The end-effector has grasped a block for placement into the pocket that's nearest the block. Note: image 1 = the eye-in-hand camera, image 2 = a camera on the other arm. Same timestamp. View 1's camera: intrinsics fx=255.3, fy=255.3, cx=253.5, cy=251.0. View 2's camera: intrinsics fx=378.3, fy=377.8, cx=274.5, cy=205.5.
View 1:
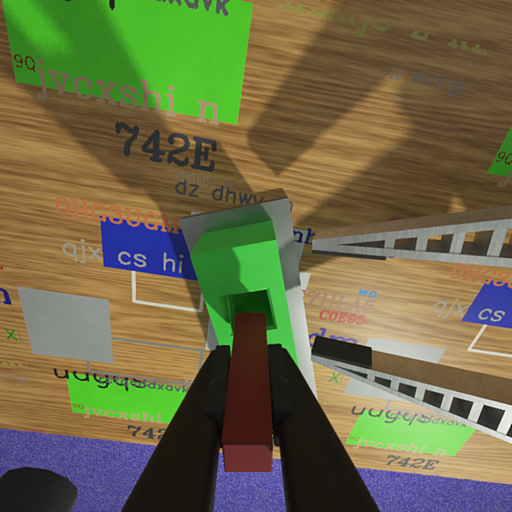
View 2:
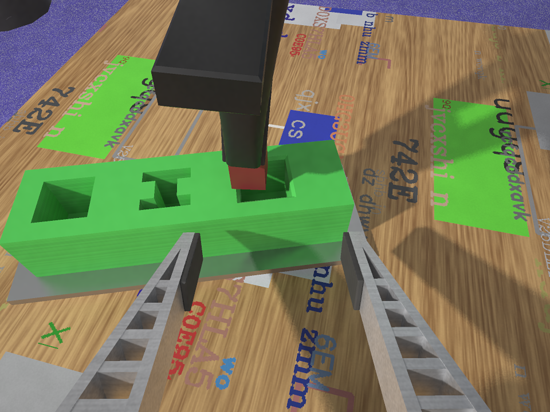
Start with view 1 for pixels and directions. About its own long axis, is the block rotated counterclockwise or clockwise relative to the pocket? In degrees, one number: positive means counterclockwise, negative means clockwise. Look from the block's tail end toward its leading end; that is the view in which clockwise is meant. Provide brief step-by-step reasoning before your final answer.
Across its leading end, its midline runs from [237, 323] to [264, 323]
Matched to the pocket, that would run from [238, 325] to [264, 321]
So it's rolled about 11° clockwise
Answer: -11

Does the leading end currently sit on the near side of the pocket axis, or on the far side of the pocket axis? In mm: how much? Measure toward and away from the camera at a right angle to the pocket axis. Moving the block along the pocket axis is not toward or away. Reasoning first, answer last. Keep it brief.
View 1: leading end at [251, 323], pocket at [248, 313]
View 2: leading end at [250, 177], pocket at [263, 177]
Let g be the gap along the axis, d the offset away from view 1's camera, and s the offset to the right in view 1
s ≈ 1.3 mm
In view 1 it looks 5.0 mm out along the axis: 0.61 g + 0.79 d - 0.01 s = 5.0
In view 2 it looks -5.6 mm across the axis (right is positive): -0.99 d - 0.16 s = -5.6
Solving: g = 1.2 mm, d = 5.4 mm
Answer: Far side, 5.4 mm
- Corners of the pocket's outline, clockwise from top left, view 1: [221, 298], [266, 290], [274, 327], [232, 333]
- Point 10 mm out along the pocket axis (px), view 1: [248, 326]
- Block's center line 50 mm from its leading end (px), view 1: [248, 430]
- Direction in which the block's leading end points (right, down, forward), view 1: [0.01, -0.40, 0.91]
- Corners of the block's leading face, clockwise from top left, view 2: [236, 165], [266, 166], [264, 189], [233, 188]
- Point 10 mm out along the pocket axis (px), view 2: [262, 161]
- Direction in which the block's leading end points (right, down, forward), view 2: [0.01, 0.60, 0.80]
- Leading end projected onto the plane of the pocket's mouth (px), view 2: [250, 179]
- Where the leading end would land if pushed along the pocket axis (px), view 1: [251, 322]
